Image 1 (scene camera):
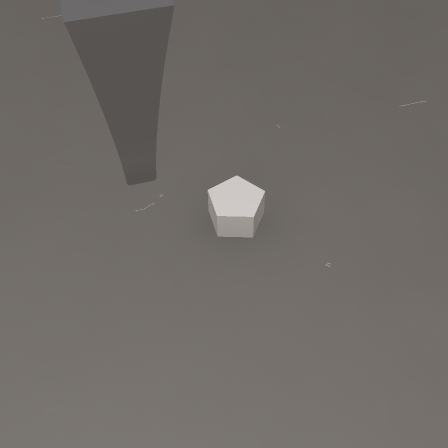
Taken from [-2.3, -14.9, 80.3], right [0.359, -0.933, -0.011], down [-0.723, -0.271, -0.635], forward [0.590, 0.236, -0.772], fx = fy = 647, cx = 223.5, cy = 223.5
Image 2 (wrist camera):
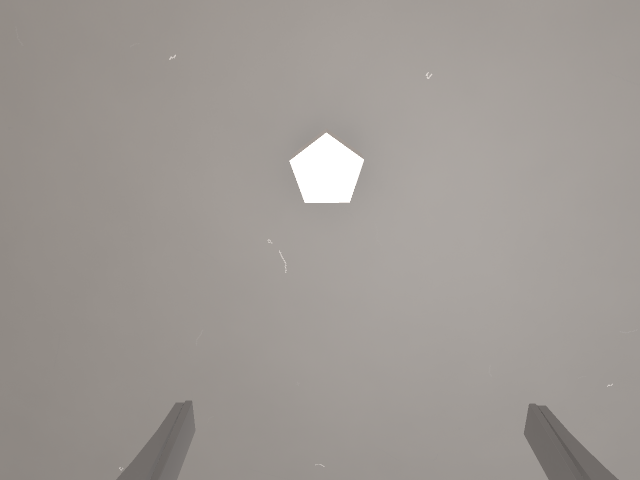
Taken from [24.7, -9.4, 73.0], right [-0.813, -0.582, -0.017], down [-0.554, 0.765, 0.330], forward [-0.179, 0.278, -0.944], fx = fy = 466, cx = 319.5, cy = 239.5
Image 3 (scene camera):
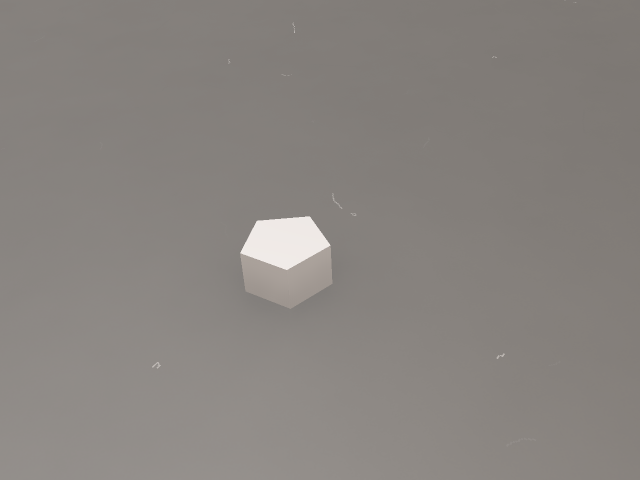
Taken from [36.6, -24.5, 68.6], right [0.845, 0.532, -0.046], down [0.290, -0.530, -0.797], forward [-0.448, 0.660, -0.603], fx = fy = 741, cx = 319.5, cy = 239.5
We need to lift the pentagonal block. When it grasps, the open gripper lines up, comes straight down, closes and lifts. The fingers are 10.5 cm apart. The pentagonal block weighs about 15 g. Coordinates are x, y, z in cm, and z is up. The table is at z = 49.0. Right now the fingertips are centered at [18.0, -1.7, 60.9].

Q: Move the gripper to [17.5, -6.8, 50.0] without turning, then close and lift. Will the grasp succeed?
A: No

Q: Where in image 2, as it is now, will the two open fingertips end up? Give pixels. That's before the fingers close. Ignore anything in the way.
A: [310, 208] and [517, 208]

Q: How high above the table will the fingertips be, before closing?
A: 1.0 cm
